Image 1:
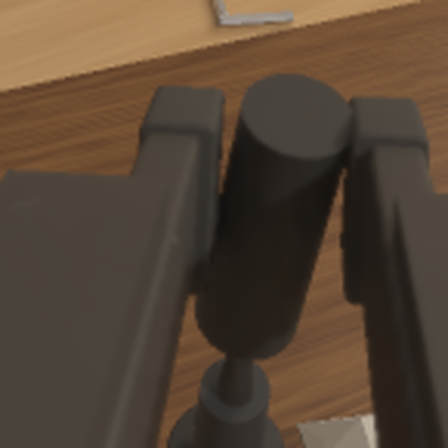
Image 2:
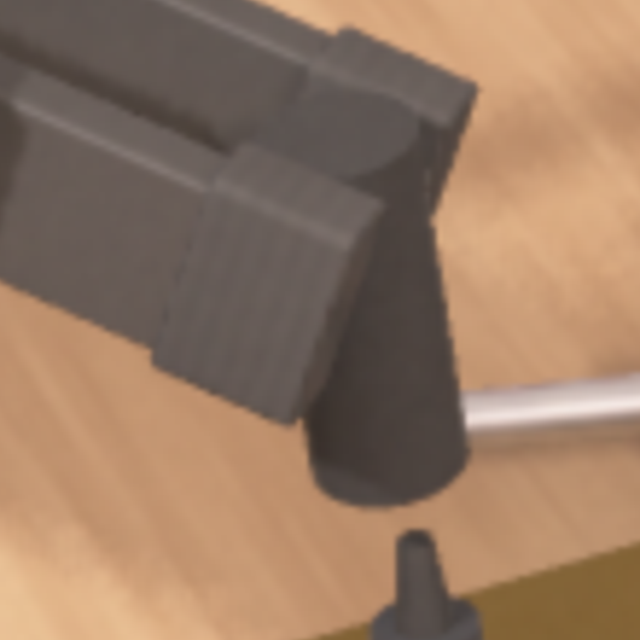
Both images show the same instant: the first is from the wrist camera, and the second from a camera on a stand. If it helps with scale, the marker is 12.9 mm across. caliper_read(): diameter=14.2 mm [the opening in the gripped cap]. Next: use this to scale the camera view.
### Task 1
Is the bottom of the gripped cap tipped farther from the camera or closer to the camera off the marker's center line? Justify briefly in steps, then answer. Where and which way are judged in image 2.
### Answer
If it were straight, the gripped cap would be seen about 59° from end-on
It's seen about 55° from end-on
Its top leans 59 - 55 = 4° closer to the camera, so its bottom points farther from the camera
=> Farther

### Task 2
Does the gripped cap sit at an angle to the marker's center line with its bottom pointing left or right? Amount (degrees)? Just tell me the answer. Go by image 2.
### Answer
2° right
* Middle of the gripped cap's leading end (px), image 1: (246, 313)
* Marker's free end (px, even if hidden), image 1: (241, 344)
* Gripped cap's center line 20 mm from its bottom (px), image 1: (270, 220)
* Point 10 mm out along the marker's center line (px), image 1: (248, 299)
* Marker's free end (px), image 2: (415, 539)
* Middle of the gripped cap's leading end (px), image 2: (390, 463)
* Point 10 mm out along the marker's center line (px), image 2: (405, 457)
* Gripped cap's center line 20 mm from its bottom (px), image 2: (364, 305)
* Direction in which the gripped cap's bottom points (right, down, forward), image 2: [0.06, 0.83, 0.56]
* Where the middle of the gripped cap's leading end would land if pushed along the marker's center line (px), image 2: (399, 537)
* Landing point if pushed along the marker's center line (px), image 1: (240, 353)
